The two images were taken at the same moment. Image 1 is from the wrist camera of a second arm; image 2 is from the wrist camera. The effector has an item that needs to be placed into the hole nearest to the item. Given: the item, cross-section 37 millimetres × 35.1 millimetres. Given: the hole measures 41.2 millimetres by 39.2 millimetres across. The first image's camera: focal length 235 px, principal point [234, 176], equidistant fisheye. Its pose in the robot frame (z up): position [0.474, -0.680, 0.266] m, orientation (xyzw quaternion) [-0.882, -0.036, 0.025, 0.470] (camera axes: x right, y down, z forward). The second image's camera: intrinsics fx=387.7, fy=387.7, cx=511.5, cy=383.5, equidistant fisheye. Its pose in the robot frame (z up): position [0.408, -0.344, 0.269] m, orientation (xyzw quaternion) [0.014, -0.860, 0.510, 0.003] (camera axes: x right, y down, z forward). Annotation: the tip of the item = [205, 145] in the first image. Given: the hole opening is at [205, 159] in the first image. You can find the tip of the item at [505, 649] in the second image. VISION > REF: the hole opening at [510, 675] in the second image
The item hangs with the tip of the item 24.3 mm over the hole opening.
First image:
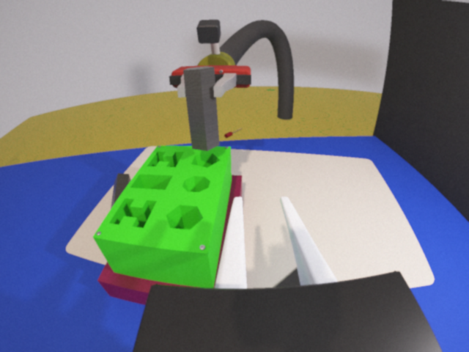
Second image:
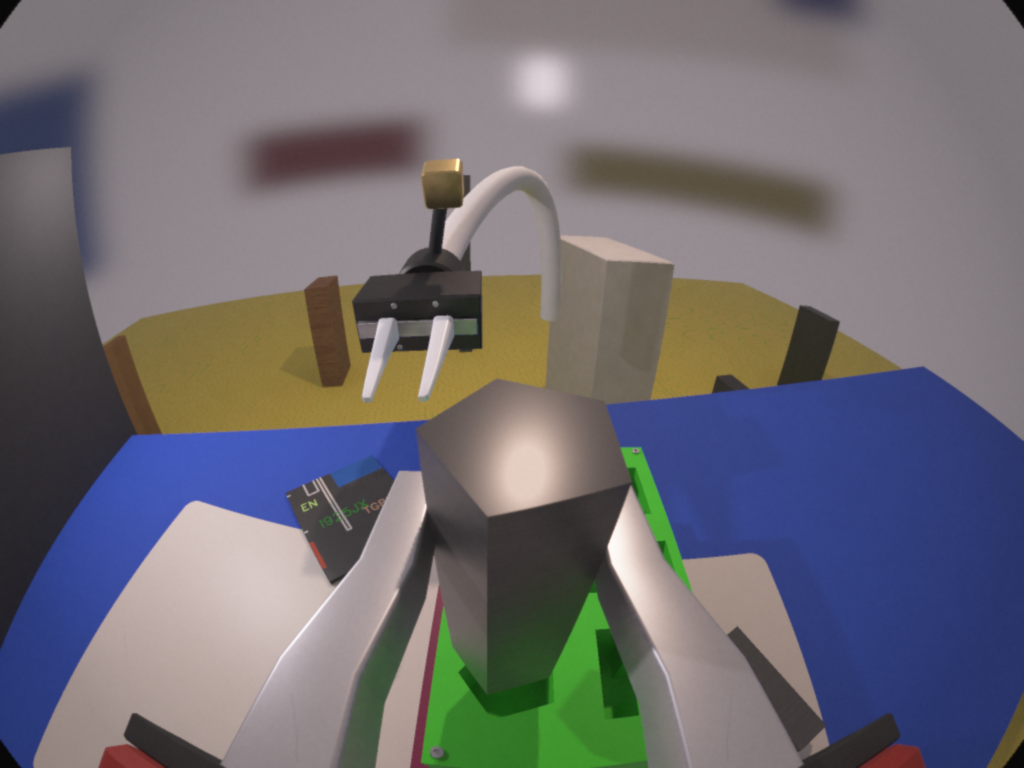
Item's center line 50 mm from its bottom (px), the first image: [201, 109]
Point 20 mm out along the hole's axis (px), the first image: [204, 147]
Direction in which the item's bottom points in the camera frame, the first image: [0.04, 0.85, 0.52]
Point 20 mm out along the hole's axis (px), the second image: [511, 659]
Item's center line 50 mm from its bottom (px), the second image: [512, 587]
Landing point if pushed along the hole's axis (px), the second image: [505, 669]
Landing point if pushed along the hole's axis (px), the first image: [206, 160]
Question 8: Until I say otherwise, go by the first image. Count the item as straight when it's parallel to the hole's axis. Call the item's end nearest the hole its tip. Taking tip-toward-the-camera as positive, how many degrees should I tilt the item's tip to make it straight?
-2 degrees
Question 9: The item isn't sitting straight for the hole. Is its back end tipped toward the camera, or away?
Away
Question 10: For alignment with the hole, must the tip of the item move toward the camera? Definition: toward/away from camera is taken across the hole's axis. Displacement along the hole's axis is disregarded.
No
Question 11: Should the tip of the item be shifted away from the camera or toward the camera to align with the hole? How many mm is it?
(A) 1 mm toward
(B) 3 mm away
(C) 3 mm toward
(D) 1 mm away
B
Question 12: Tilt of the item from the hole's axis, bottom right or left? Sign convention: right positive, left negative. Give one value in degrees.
1
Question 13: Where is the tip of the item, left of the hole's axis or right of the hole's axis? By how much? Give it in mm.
Right, 2 mm
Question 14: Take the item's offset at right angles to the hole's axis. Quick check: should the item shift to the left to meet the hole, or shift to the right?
It should shift to the left.
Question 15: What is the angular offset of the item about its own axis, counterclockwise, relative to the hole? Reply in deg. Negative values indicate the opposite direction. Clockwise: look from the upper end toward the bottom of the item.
1
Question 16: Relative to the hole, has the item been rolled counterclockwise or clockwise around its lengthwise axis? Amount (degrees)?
Counterclockwise, 1 degree
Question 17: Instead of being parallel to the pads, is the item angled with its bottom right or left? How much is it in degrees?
Right, 3 degrees
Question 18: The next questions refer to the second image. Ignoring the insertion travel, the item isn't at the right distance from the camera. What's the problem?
It's too far from the camera.
